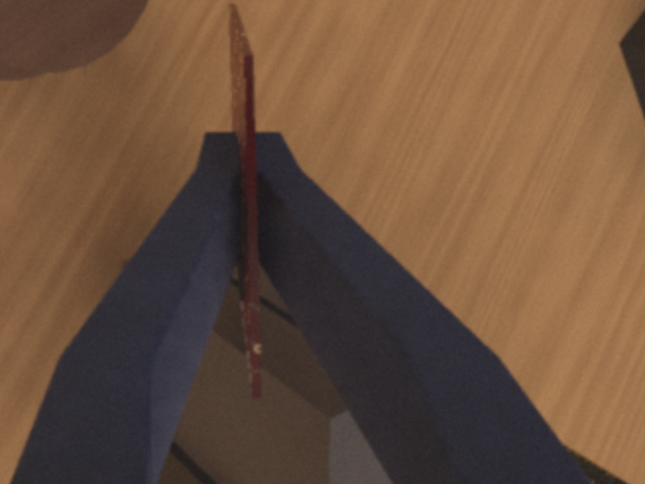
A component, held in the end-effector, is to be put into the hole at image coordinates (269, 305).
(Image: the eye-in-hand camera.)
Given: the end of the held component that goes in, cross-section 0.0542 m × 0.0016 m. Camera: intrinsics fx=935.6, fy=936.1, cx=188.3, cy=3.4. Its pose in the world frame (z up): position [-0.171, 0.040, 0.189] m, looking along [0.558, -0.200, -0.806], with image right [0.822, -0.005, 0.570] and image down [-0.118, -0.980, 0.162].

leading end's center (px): [246, 321]
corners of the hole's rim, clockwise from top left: [192, 258], [199, 255], [365, 364], [357, 367]
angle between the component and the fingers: 95°
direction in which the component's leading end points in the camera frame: [0.03, 0.99, 0.15]
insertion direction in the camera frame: [0.01, 0.98, 0.20]
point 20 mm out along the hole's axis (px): [270, 217]
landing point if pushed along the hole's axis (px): [246, 332]
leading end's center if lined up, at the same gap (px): [269, 294]
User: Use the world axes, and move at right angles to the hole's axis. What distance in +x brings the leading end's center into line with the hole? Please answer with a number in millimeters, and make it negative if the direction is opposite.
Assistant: 10.4
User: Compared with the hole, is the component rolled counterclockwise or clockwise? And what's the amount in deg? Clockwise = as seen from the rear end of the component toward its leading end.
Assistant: clockwise, 35°
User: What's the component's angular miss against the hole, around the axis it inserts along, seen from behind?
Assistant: 35 degrees clockwise
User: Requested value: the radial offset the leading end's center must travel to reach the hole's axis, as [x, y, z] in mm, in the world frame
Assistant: [10.4, 0.1, -5.5]
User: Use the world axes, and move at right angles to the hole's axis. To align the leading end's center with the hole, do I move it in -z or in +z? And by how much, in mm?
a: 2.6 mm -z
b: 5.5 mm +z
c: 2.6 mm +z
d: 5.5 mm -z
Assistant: d
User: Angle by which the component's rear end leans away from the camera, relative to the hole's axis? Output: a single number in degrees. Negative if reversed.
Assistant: 3
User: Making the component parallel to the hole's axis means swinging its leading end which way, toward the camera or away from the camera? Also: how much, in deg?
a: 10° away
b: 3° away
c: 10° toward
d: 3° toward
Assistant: b
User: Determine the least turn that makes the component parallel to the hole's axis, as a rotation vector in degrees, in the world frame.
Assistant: [3, 0, 1]
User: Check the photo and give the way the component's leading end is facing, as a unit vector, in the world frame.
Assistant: [-0.01, -1.00, 0.06]
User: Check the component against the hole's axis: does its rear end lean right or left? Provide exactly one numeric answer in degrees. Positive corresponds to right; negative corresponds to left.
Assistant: -1
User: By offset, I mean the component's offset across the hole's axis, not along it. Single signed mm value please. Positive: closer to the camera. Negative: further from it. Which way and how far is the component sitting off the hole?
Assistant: 10.8
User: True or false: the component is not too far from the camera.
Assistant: True
